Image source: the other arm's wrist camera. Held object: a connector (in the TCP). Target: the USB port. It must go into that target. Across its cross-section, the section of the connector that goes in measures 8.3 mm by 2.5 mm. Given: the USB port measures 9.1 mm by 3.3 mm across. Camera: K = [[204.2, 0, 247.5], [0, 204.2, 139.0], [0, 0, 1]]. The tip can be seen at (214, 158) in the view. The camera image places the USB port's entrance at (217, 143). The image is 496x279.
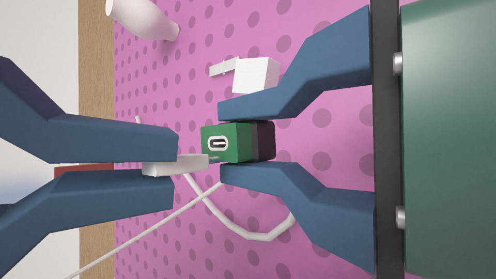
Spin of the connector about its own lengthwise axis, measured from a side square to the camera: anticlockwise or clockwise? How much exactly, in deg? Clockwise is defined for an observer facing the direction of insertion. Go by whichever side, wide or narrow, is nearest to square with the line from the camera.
Clockwise, 7°
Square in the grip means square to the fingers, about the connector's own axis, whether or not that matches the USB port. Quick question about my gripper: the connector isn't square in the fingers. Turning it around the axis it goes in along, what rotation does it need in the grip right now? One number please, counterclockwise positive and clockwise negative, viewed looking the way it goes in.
-13°
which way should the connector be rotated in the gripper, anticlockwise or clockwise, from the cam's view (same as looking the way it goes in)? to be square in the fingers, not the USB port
clockwise
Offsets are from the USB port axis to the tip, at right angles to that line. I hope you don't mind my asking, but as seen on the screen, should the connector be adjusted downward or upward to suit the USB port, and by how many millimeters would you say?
Upward, 5.7 mm
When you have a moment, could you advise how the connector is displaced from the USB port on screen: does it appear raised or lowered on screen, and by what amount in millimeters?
Lowered, 5.7 mm
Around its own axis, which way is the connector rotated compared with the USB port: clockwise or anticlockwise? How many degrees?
0°
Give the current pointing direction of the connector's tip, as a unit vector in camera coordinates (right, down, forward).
[0.64, -0.03, 0.77]
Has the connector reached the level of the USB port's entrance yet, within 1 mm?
Yes
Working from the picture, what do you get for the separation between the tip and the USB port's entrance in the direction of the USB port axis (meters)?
0.0002 m
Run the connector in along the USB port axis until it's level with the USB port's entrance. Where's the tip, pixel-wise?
(215, 158)
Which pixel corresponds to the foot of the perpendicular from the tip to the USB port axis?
(217, 143)
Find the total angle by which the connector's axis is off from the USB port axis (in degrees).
1°
